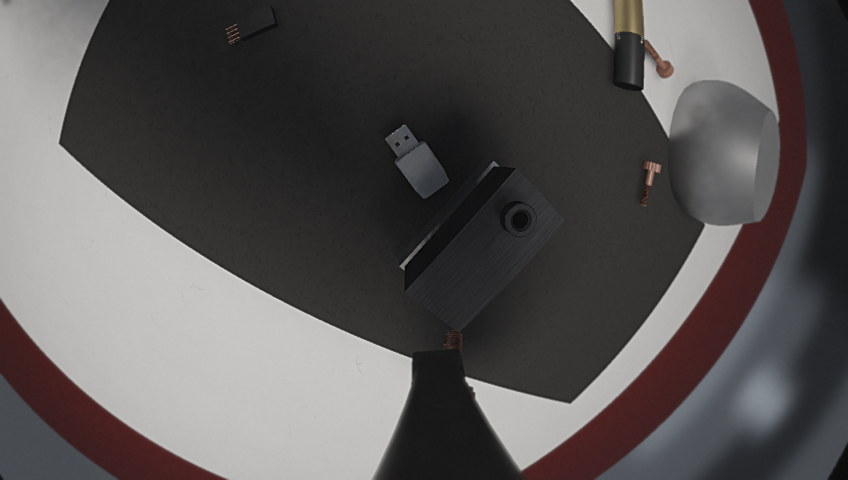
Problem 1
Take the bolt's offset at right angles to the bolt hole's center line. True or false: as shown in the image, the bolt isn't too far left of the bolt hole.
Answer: False

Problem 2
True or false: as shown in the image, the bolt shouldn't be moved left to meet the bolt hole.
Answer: True

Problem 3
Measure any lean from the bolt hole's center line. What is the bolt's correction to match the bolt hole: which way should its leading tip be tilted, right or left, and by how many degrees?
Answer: Left, 10.6 degrees

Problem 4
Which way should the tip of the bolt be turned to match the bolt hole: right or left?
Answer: Left

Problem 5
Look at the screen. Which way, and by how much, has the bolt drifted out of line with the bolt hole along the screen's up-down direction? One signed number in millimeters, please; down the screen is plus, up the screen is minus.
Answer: +35 mm

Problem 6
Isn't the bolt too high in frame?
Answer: No
